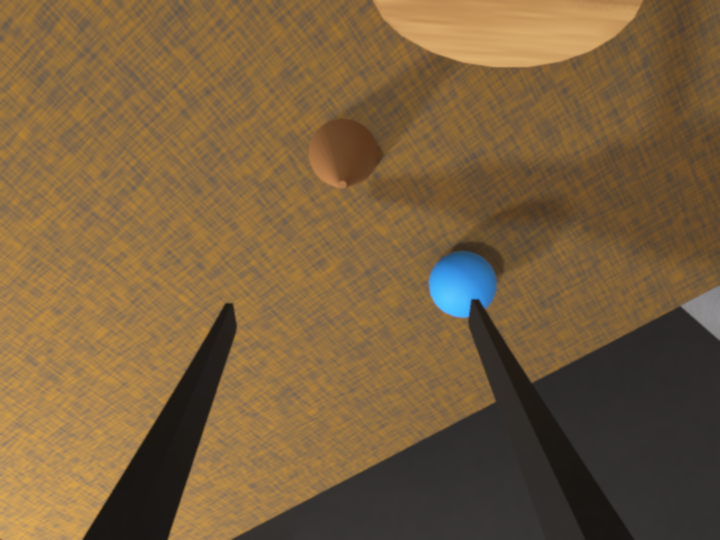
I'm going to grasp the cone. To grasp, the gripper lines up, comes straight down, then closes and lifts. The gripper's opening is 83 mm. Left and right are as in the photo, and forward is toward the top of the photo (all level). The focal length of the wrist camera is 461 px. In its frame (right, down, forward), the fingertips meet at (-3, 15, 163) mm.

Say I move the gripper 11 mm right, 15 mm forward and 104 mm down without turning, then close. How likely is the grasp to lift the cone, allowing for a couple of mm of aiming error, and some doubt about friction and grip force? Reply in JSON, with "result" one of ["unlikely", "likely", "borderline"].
{"result": "likely"}

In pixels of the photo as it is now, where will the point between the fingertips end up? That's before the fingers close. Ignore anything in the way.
(371, 178)

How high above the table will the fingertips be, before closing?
36 mm

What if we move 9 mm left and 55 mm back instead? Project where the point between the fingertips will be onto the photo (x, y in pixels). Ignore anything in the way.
(331, 422)

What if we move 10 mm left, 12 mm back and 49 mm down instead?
(329, 274)

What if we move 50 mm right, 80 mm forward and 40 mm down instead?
(494, 55)

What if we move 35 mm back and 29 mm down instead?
(352, 341)
